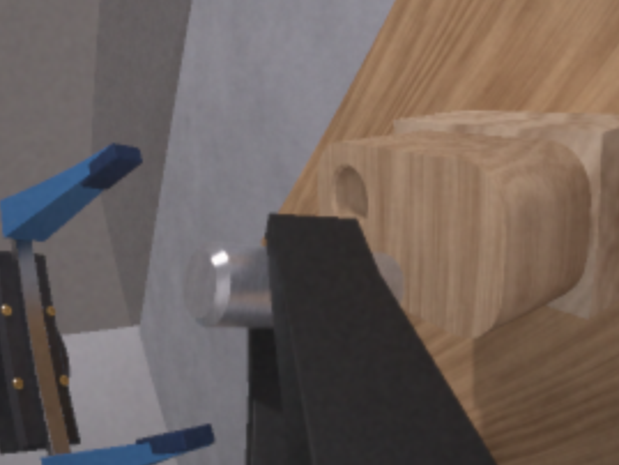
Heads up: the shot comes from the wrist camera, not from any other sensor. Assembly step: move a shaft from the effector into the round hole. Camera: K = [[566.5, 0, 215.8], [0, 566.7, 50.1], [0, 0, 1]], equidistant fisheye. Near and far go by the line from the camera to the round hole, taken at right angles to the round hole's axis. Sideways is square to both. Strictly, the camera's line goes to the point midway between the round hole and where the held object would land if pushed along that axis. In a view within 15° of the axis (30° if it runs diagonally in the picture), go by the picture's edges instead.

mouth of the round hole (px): [348, 198]
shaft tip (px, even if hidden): [382, 287]
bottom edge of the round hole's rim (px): [354, 228]
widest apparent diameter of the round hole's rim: 61 px
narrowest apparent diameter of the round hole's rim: 32 px
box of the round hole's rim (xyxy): [332, 167, 365, 228]
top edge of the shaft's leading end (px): [381, 260]
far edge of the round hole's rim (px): [333, 203]
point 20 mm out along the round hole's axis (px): [274, 211]
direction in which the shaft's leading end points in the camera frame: [0.86, 0.24, 0.44]
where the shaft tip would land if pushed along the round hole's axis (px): [412, 278]
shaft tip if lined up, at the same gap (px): [320, 203]

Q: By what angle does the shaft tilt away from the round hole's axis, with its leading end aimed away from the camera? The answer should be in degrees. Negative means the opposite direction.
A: 13

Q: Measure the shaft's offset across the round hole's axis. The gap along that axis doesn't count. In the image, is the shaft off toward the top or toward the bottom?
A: Bottom

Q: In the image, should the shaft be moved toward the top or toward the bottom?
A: Top

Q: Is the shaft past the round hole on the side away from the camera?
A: No

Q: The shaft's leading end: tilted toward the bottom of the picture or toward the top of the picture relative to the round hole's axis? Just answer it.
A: down

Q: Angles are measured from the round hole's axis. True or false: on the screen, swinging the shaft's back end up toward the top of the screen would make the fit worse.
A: True
